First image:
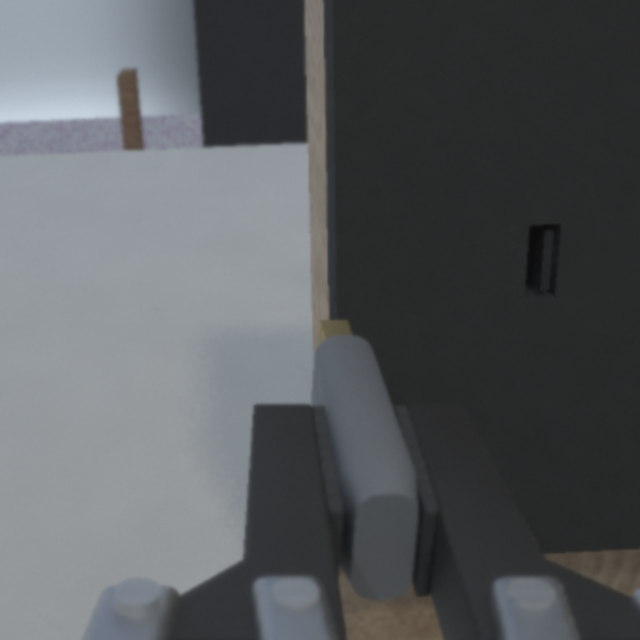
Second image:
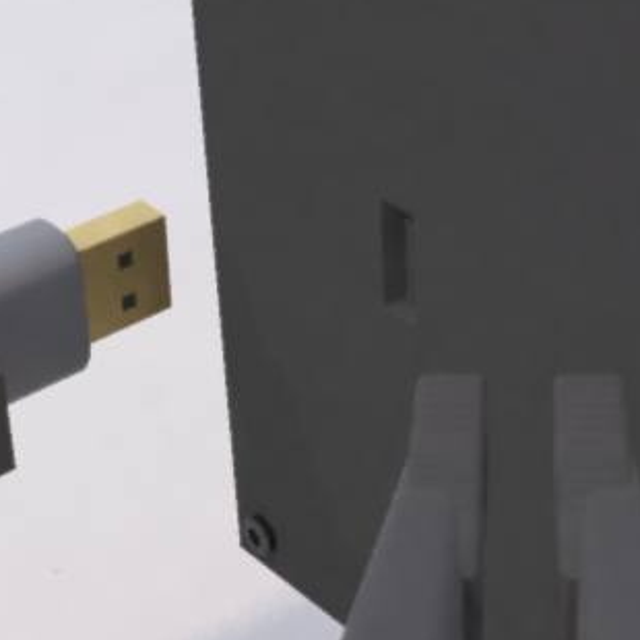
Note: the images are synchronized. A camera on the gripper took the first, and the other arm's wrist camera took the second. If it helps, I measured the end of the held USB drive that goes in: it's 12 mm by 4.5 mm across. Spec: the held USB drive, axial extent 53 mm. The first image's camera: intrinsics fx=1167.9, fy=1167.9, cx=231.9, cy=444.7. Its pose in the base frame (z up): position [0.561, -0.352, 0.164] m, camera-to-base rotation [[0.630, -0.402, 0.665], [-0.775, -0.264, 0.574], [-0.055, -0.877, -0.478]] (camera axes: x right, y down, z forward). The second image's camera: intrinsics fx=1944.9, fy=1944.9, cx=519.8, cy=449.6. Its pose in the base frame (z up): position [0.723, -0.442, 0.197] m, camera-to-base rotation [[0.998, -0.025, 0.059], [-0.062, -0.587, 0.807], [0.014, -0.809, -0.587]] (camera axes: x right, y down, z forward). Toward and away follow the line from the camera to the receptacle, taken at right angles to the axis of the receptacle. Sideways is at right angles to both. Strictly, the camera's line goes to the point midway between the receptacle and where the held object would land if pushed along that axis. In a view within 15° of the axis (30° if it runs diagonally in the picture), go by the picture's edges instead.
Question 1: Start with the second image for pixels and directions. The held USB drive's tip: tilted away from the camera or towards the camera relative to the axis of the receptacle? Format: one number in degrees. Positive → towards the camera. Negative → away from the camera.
-1
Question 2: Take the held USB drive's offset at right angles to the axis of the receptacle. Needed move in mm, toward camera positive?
33.3 mm
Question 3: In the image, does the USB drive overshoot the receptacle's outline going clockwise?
Yes.
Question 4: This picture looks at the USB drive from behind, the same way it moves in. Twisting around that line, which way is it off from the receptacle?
Clockwise.
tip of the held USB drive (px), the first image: (331, 355)
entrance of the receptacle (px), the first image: (542, 262)
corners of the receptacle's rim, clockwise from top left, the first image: (529, 225), (561, 223), (555, 299), (524, 301)
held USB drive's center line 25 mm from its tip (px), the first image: (352, 431)
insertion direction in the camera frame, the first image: [-0.01, -0.48, 0.88]
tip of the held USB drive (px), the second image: (158, 253)
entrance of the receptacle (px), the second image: (398, 263)
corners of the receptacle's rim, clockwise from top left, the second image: (380, 197), (413, 216), (415, 327), (383, 307)
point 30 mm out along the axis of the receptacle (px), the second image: (138, 378)
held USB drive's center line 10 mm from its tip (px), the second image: (80, 286)
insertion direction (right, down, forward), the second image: [0.73, -0.39, 0.56]
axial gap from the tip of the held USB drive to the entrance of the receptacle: 6.2 mm
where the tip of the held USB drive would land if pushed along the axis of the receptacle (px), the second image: (205, 234)
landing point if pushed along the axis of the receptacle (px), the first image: (328, 339)
